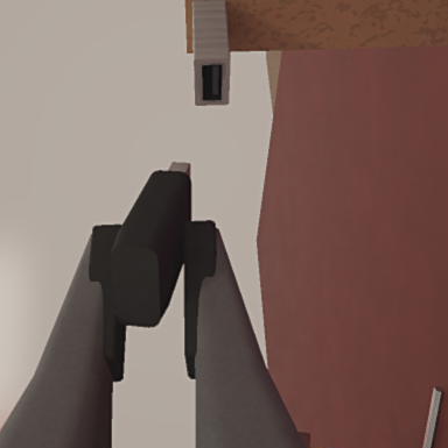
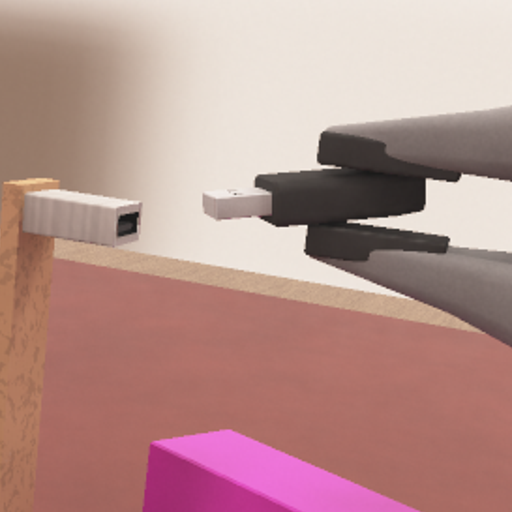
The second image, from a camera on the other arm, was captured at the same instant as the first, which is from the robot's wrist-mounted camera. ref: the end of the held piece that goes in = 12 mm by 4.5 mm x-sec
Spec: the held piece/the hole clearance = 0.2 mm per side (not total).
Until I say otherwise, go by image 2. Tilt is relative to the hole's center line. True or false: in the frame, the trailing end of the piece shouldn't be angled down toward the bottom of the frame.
False
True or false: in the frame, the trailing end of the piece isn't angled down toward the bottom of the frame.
True
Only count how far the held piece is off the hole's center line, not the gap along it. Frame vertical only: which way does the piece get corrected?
Toward the bottom
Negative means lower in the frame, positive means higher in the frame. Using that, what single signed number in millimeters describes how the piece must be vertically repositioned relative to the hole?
-6.4 mm
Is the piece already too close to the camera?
Yes
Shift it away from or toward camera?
Away
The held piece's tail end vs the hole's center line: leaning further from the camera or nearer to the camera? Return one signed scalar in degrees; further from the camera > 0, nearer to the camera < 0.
+29
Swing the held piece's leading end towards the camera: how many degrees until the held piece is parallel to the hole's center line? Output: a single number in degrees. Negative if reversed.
-29
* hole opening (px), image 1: (212, 83)
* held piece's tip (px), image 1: (181, 184)
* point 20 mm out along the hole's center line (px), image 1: (215, 146)
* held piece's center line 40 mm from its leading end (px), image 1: (140, 276)
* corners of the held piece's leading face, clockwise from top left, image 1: (171, 161), (190, 162), (191, 207), (173, 206)
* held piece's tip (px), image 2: (208, 205)
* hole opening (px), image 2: (127, 224)
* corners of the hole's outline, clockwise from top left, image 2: (118, 215), (138, 211), (136, 232), (116, 237)
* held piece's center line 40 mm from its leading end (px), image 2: (393, 189)
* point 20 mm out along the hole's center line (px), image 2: (213, 237)
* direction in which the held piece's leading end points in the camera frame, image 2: [-0.98, 0.12, -0.18]
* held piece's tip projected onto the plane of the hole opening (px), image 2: (110, 190)
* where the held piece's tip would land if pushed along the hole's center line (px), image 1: (181, 117)
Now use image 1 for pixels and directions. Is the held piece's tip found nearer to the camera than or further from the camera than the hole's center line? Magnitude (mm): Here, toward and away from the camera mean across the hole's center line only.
further, 12.2 mm
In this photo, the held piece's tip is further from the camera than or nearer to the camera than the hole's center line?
further
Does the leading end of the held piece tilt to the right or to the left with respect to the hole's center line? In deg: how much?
right, 10°
